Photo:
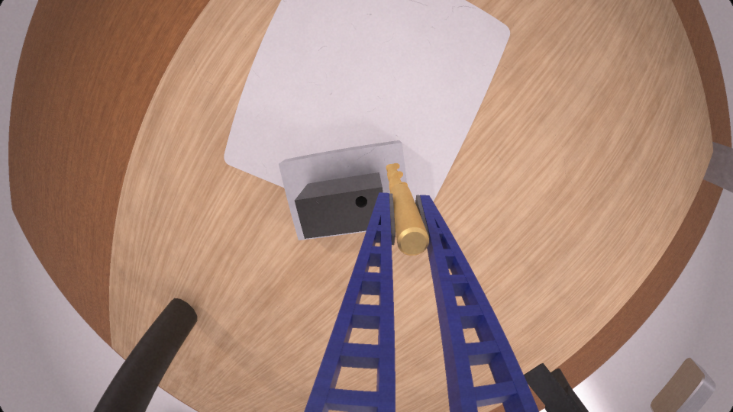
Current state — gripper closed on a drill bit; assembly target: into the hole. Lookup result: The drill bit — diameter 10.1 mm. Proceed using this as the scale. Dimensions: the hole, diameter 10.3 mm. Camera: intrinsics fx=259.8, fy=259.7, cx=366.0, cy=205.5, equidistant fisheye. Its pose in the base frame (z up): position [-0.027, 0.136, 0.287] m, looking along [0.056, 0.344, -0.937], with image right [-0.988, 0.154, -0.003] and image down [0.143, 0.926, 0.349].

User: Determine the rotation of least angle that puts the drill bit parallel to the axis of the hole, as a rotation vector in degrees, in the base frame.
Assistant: [0, -2, 0]

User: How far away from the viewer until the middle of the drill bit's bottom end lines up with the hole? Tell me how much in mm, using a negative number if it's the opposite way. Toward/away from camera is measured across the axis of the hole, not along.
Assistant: 32.1

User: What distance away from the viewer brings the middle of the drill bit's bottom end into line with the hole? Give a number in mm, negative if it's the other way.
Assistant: 32.1

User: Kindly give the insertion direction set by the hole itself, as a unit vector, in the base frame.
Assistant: [0.00, 0.00, -1.00]

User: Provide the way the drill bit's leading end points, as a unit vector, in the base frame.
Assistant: [-0.04, 0.01, -1.00]

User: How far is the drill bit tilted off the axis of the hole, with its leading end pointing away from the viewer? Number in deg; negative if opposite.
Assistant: 0.3

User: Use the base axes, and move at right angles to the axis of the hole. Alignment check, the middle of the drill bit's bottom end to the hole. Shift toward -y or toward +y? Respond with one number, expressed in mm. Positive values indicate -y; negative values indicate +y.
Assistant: -31.2

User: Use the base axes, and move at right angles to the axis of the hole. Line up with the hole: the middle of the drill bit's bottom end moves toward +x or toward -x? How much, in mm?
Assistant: 28.6 mm +x

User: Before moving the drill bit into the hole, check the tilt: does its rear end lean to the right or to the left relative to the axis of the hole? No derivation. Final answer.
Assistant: left

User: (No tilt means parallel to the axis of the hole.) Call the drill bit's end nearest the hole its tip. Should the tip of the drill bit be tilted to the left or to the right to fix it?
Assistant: The tip should be tilted to the left.
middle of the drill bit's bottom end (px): [392, 166]
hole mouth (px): [361, 201]
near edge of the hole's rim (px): [360, 196]
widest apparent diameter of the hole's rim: 12 px
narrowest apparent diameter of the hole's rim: 11 px
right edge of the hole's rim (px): [367, 201]
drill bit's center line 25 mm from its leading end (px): [395, 174]
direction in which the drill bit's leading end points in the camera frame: [0.04, -0.35, 0.94]
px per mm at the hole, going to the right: 1.2
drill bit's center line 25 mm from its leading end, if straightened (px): [396, 174]
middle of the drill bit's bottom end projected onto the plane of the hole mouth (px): [390, 161]
